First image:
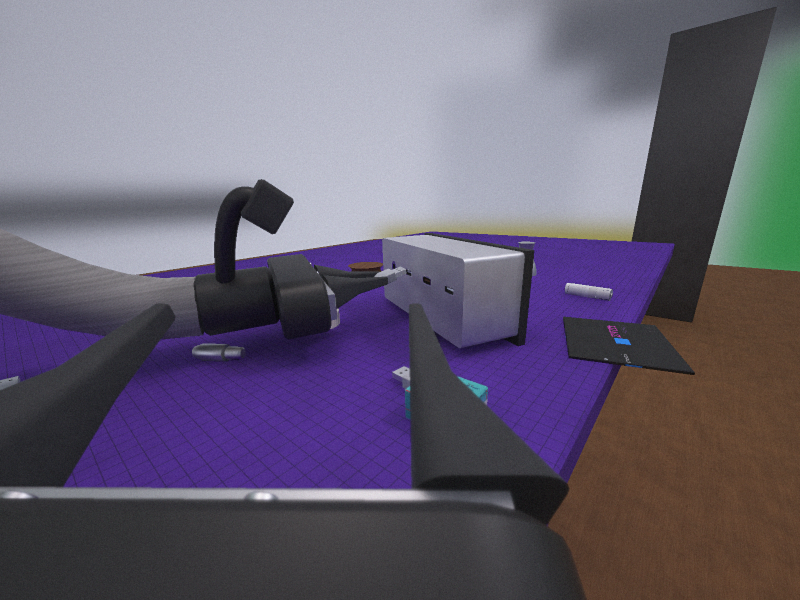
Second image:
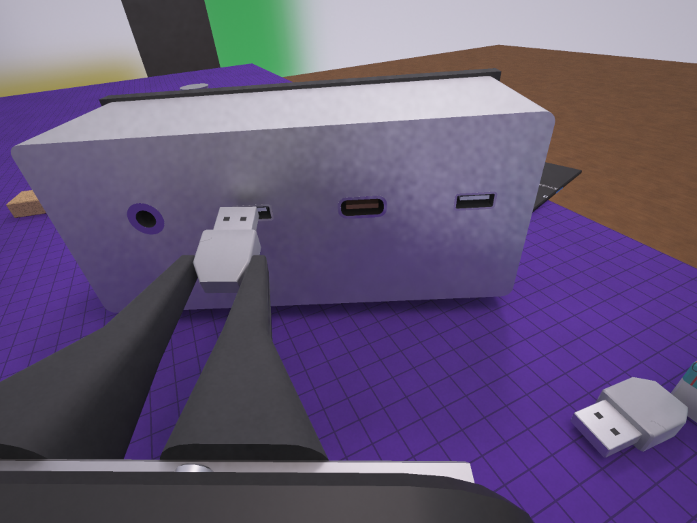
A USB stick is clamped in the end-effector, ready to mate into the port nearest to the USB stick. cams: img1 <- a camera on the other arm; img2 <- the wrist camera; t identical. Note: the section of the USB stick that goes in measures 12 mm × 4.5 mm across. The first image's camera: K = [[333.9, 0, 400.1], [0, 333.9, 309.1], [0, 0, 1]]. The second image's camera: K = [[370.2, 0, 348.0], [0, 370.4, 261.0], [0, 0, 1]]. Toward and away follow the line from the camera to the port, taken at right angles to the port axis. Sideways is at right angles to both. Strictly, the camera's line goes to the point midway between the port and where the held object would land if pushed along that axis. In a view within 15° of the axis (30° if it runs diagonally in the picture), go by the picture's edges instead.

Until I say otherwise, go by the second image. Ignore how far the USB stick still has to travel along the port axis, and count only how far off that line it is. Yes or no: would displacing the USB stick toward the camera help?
No
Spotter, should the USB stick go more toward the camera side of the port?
No
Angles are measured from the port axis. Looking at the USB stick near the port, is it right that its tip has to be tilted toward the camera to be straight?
No
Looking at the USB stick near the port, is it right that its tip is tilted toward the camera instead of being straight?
Yes
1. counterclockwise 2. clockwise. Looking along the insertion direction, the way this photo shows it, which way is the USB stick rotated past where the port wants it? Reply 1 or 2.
2
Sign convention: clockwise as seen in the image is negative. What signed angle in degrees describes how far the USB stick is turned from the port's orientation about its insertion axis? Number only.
-3.5
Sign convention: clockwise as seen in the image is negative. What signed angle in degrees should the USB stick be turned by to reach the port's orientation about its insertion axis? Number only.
3.5
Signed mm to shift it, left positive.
-4.0 mm
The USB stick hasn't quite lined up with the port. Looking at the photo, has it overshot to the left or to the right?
It has overshot to the left.
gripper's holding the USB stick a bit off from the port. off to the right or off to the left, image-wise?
to the left
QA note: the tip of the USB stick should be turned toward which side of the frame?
Right
